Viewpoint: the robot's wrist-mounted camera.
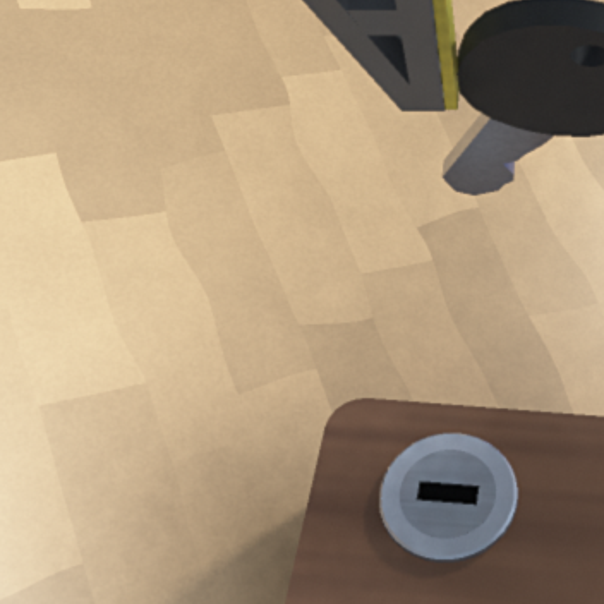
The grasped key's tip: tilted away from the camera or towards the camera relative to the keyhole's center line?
away

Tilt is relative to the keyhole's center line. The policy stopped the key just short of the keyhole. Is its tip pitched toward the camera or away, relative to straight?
Its tip is pitched away from the camera.

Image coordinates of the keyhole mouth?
(447, 493)

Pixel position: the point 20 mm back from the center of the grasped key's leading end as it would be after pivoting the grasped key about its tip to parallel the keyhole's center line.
(453, 70)

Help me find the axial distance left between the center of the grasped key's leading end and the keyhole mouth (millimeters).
44.4

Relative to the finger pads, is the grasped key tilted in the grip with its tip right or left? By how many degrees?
23.6 degrees left

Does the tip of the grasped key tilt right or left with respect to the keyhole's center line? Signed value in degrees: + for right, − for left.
-20.7

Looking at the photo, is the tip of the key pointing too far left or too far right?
It's pointing too far left.

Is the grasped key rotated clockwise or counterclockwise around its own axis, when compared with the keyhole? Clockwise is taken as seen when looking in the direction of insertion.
counterclockwise

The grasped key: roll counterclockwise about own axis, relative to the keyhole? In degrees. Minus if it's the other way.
5.0

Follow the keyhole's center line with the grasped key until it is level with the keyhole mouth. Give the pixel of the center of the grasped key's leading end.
(485, 369)

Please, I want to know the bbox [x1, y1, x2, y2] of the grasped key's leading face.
[455, 174, 475, 195]

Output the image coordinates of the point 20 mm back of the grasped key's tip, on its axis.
(525, 117)

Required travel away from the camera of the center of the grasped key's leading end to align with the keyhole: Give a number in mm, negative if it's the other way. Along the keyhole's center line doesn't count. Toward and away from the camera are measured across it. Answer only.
-19.9

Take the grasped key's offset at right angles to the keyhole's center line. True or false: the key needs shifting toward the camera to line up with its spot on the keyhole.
True

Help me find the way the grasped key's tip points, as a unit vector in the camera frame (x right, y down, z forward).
[-0.40, 0.30, 0.87]

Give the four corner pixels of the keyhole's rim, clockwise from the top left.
(419, 480), (479, 485), (476, 505), (416, 500)

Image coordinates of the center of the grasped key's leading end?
(465, 185)
